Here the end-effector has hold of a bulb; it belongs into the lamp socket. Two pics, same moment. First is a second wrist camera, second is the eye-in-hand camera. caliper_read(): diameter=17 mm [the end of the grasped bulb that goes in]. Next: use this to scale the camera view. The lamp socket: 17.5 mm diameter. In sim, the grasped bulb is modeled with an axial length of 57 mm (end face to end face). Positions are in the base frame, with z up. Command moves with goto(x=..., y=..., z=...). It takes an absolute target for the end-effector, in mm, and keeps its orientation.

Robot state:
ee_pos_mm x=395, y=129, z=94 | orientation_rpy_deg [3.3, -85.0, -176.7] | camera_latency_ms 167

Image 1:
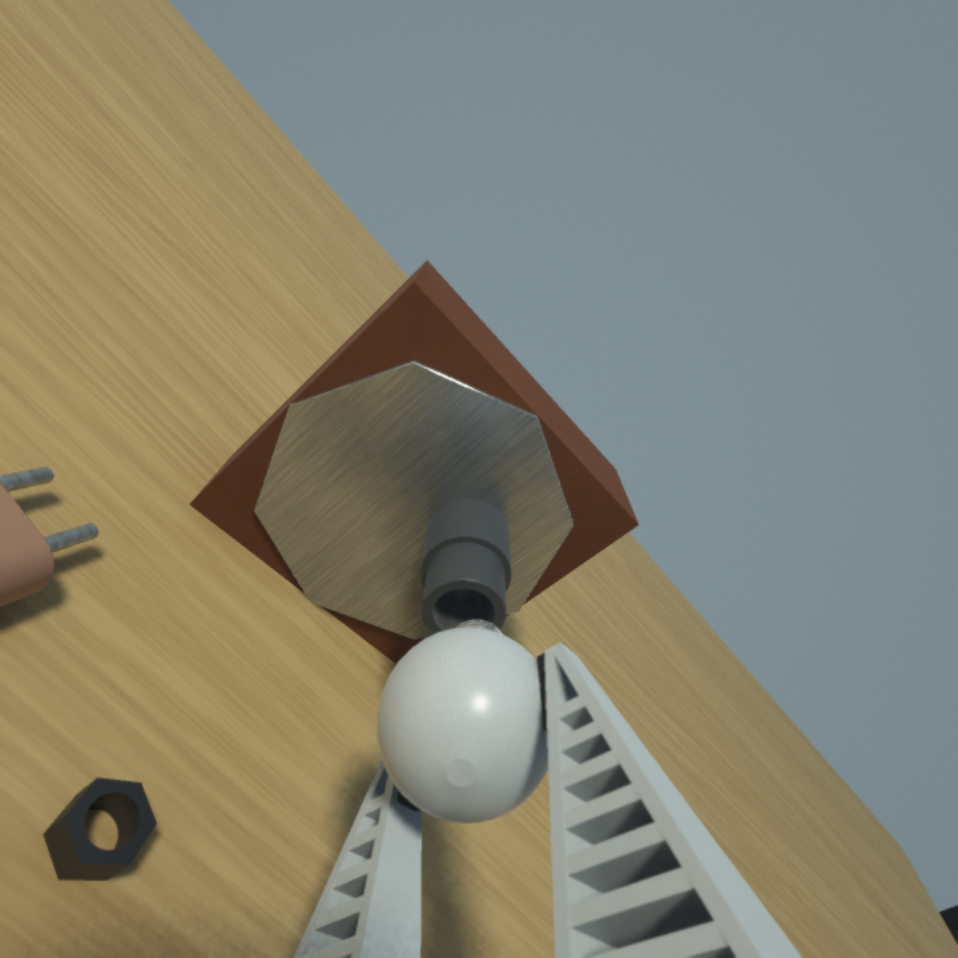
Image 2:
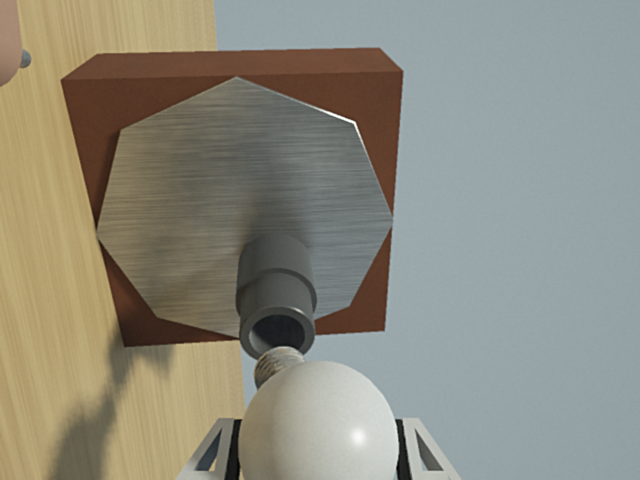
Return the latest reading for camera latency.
167 ms
